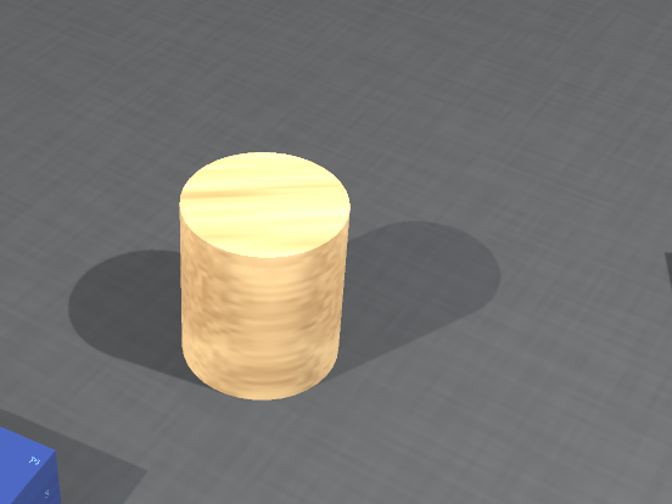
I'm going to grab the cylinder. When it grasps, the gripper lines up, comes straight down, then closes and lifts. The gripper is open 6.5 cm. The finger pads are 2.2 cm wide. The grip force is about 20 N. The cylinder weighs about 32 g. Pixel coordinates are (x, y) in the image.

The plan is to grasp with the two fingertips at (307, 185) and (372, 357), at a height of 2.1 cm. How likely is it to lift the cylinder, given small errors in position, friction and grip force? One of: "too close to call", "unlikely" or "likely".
too close to call
